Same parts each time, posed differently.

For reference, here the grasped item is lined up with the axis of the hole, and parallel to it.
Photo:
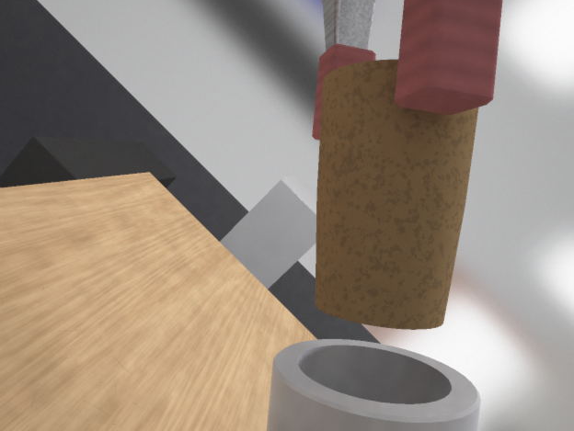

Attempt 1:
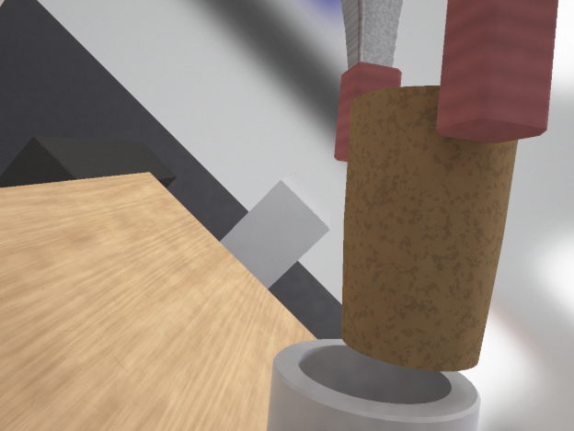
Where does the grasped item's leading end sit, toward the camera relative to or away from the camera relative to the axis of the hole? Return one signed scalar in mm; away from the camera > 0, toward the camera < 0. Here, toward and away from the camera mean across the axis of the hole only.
-1.8
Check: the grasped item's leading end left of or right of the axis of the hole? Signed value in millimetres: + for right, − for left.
+4.4
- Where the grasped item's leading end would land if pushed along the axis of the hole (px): (403, 380)
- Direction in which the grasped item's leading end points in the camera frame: [-0.10, 1.00, 0.02]

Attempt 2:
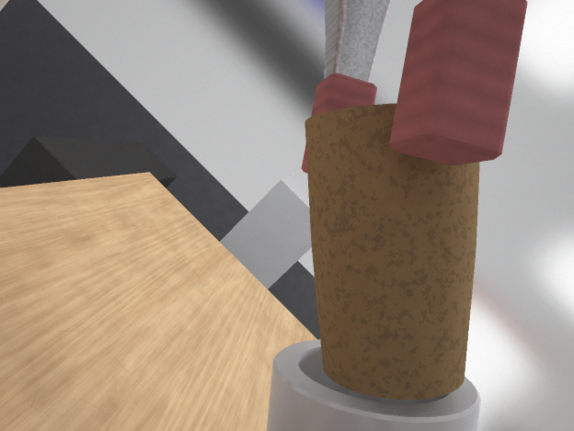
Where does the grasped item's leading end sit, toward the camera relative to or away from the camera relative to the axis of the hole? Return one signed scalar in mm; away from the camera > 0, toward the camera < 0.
-4.5
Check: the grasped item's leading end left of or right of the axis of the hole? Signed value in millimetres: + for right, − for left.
+2.5
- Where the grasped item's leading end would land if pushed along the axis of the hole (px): (389, 384)
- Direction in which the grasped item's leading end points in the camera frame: [0.02, 1.00, 0.04]

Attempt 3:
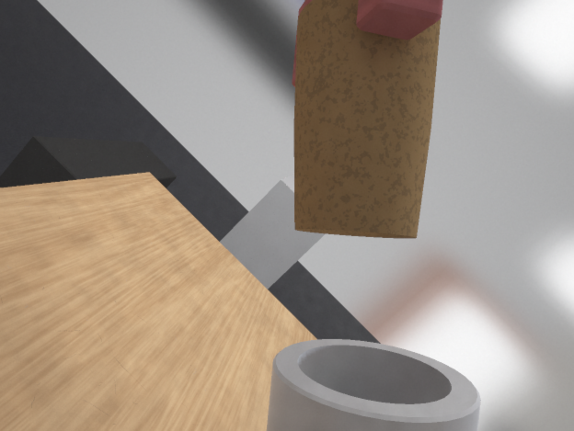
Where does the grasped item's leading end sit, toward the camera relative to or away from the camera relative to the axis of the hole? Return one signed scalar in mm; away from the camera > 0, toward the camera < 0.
+1.8
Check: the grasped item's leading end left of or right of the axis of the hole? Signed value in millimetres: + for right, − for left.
-4.3
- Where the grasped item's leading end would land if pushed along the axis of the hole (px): (342, 360)
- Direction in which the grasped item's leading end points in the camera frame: [-0.08, 0.99, -0.08]

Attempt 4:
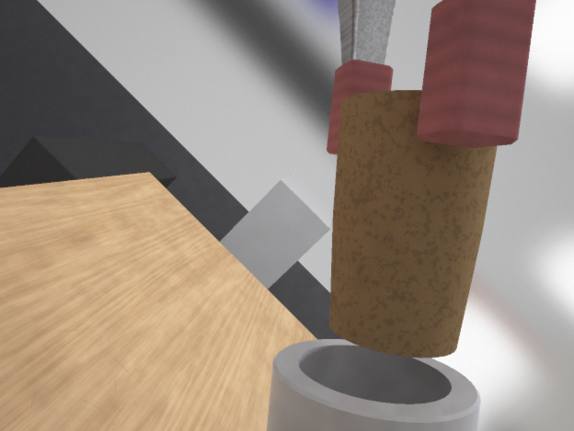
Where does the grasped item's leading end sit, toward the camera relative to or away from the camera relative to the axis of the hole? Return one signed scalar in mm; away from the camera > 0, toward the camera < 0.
+1.4
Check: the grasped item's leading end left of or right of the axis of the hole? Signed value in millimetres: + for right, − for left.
+2.1
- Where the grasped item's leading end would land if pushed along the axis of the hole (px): (387, 369)
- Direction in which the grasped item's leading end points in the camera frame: [-0.10, 0.99, 0.05]

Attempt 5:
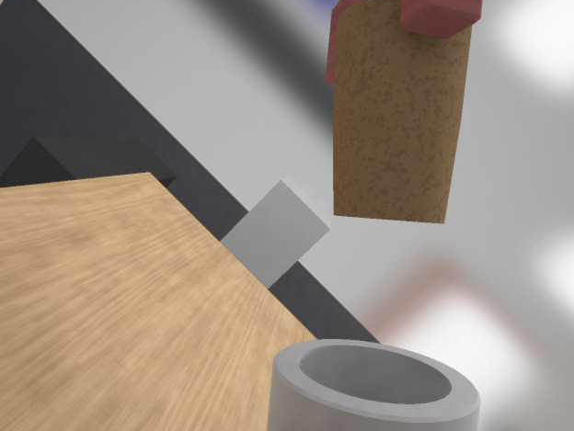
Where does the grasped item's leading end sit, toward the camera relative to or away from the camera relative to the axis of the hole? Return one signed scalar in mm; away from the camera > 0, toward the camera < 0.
+10.2
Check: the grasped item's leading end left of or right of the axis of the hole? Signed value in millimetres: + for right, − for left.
+0.2
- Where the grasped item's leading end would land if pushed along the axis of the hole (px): (374, 348)
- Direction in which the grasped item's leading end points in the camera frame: [-0.08, 1.00, 0.00]

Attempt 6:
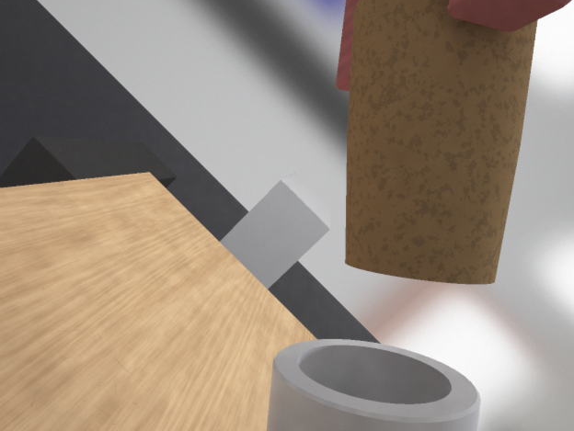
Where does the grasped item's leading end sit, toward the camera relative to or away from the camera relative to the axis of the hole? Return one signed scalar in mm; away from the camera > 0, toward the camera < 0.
-6.2
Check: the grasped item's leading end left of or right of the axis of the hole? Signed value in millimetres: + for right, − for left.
+4.4
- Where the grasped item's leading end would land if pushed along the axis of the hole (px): (404, 393)
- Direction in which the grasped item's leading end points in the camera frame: [-0.09, 1.00, 0.00]

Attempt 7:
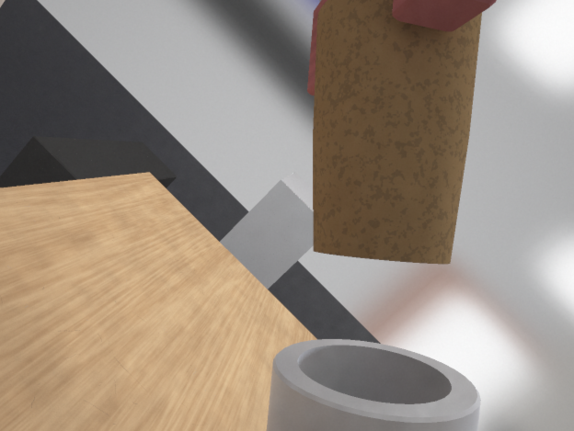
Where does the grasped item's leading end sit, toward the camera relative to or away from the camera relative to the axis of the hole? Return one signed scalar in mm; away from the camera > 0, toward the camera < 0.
-3.8
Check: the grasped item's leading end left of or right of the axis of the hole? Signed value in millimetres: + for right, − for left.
-0.4
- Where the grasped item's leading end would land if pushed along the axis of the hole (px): (367, 378)
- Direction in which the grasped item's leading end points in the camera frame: [-0.08, 1.00, -0.04]
